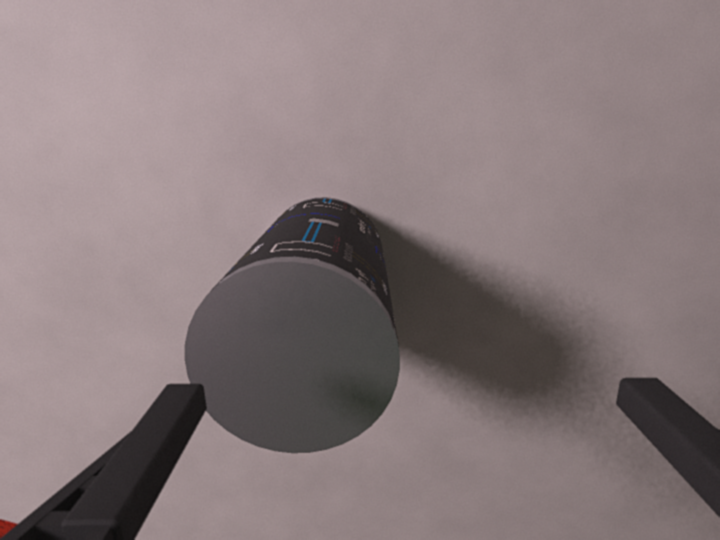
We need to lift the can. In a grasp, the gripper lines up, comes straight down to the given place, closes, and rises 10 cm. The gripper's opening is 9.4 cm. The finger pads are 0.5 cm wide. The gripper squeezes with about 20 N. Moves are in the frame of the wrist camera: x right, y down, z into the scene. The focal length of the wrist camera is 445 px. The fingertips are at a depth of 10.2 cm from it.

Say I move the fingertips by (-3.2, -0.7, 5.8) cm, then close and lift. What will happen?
It's held firmly, and lifts cleanly.

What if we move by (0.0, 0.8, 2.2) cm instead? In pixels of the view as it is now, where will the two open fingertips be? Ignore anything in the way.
(233, 404) and (570, 400)

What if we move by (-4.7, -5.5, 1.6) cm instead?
(50, 173) and (402, 166)
